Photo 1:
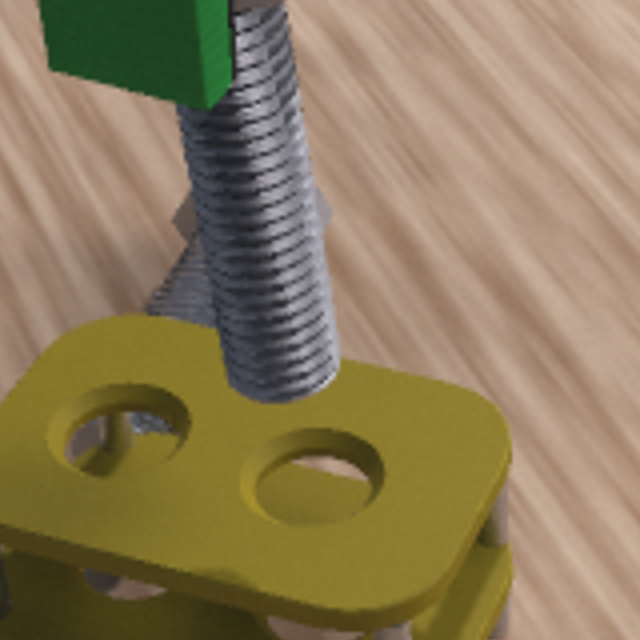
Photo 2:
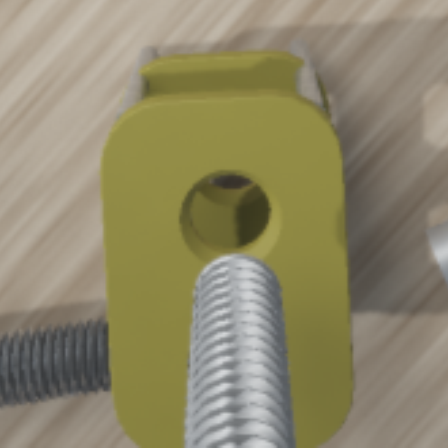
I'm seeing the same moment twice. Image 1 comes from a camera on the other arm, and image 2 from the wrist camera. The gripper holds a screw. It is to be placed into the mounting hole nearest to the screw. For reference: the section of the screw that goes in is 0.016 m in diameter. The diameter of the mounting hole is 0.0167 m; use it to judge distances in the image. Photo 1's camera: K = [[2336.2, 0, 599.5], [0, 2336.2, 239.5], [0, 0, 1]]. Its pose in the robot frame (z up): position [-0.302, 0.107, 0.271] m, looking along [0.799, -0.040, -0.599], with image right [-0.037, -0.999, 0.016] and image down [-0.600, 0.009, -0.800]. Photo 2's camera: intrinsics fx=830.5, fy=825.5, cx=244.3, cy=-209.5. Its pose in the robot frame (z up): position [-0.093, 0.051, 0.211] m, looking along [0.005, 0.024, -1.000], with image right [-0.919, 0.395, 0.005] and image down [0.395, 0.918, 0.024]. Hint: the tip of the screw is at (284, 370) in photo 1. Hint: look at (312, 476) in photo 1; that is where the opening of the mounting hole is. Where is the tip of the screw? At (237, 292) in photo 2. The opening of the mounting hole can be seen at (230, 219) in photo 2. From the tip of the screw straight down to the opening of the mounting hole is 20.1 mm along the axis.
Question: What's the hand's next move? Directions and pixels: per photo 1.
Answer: Swing the screw's back end 4° right, pivoting on its tip. Shift the screw 3 mm right. Then guide it straight in.
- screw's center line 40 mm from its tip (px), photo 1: (242, 125)
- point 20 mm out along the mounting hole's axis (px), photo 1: (303, 368)
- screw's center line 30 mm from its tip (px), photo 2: (239, 438)
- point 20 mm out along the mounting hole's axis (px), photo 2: (229, 280)
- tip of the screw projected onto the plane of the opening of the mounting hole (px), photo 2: (238, 230)
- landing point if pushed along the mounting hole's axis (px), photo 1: (293, 478)
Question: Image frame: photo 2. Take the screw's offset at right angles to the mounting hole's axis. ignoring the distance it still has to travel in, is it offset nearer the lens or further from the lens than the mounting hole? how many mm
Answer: further from the lens, 2 mm
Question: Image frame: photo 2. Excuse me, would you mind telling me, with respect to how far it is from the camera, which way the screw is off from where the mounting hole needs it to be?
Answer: Too far from the camera
